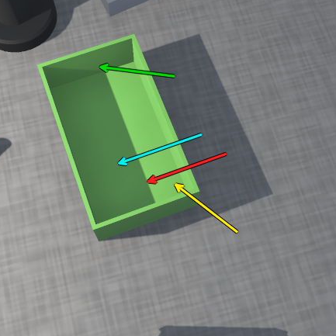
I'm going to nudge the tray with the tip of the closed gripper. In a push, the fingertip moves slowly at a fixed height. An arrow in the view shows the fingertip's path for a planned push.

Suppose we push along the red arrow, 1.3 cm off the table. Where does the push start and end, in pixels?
From [225, 154] to [148, 181]

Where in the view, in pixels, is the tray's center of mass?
[117, 138]

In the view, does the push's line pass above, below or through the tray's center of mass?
Below it

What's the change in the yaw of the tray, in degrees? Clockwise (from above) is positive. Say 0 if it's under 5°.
22
